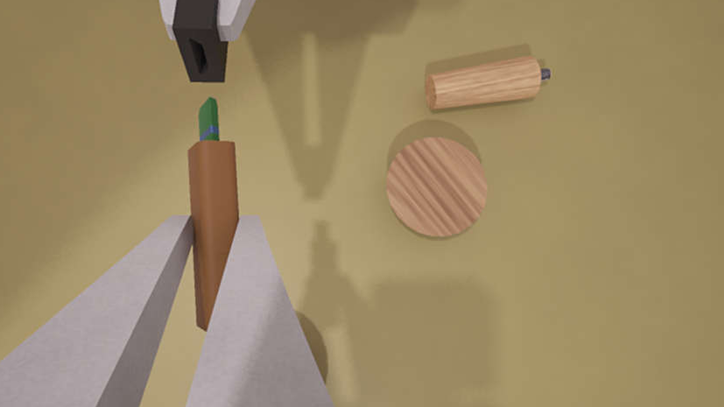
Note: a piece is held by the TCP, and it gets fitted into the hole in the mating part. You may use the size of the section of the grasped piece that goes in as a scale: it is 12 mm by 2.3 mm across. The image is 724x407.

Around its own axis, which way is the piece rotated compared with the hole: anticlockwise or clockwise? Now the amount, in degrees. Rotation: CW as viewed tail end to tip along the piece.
24 degrees clockwise
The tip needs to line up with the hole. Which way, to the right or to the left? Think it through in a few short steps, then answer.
Tip at (208, 103), hole at (200, 57)
Gap along the axis ≈ 13.5 mm
Pushed straight in, it lands at (213, 57)
Its miss has a component of 13.1 px to the right
Scale that way ≈ 4.29 px/mm
Offset = 13.1 / 4.29 = 3.1 mm
Answer: left
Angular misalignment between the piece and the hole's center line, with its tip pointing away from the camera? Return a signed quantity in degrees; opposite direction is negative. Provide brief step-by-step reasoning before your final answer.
If it were straight, the piece would be seen about 54° from end-on
It's seen about 74° from end-on
Its tail end leans 74 - 54 = 20° further from the camera, so its tip points nearer to the camera
Answer: -20
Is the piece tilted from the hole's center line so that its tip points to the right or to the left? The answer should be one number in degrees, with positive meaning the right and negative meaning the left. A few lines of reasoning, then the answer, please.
Tip at (208, 103)
30 mm back along its center line: (215, 232)
If it were straight, that would be at (195, 222)
The difference has a component of 22.4 px to the right
At about 4.73 px/mm, that's 22.4 / 4.73 = 4.7 mm
Its tail end leans asin(4.7 / 30) = 9° that way, so its tip points to the left
Answer: -9
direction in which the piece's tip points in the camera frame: [-0.06, -1.00, 0.05]
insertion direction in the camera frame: [-0.01, -0.91, 0.42]
